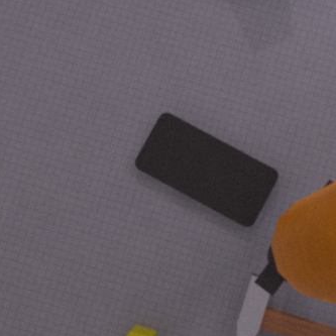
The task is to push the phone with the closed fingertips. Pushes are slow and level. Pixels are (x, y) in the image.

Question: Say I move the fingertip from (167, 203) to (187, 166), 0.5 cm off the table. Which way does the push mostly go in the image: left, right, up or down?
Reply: up

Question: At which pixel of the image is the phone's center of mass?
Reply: (206, 169)

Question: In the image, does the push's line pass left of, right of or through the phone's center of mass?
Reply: Left of it

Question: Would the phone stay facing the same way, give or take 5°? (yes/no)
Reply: no
